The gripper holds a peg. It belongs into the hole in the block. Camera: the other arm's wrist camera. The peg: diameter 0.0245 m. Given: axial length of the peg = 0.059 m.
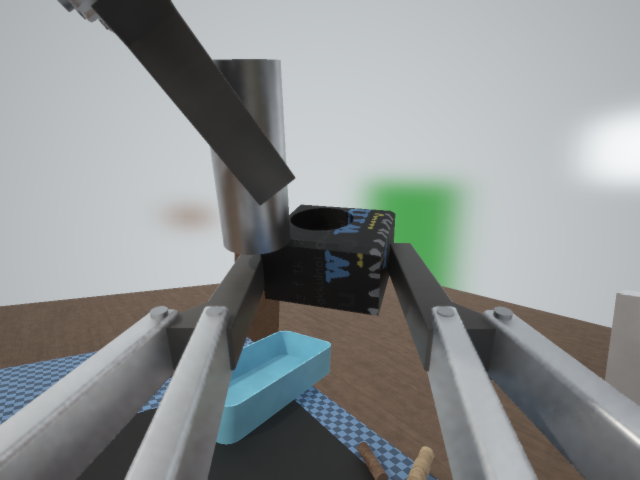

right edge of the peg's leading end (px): (290, 238)

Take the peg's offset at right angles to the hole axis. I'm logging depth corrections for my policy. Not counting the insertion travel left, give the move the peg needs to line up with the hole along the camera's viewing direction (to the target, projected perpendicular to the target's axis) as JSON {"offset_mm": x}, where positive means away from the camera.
{"offset_mm": 19.1}

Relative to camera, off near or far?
Near
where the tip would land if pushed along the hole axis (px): (257, 241)
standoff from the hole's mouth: 0.5 mm
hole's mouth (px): (321, 218)

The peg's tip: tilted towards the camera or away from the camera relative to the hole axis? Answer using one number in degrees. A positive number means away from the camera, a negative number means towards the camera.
1

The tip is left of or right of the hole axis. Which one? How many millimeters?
26.0 mm left
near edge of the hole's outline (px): (325, 230)
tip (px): (257, 239)
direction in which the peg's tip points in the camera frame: [0.02, 0.91, 0.42]
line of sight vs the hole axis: 69°
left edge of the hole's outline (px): (290, 220)

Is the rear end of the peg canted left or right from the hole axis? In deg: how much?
1° right
